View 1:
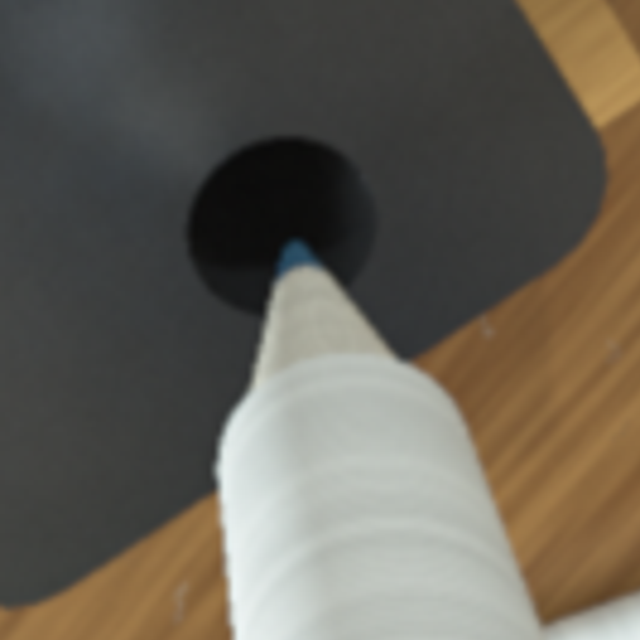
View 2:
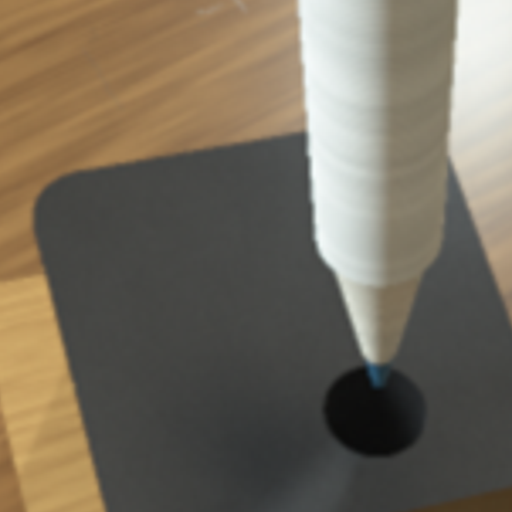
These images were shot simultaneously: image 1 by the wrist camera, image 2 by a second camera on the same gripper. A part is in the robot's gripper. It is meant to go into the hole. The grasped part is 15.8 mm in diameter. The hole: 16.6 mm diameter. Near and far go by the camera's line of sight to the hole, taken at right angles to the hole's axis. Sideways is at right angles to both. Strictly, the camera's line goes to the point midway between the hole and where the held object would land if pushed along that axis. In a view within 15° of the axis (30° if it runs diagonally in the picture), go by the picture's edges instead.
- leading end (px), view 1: (295, 252)
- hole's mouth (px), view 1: (281, 228)
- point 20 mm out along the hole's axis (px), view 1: (330, 322)
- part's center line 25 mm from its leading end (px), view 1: (327, 390)
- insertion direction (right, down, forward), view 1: [-0.07, -0.37, 0.93]
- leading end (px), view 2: (379, 381)
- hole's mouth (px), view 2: (375, 410)
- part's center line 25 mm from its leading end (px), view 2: (379, 283)
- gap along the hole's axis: 7.6 mm
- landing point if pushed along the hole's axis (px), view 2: (374, 405)
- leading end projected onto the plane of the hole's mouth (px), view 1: (278, 219)
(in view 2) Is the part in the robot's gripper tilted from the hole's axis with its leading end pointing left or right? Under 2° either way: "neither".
right
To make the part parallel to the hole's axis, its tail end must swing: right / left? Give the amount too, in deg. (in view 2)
6° right
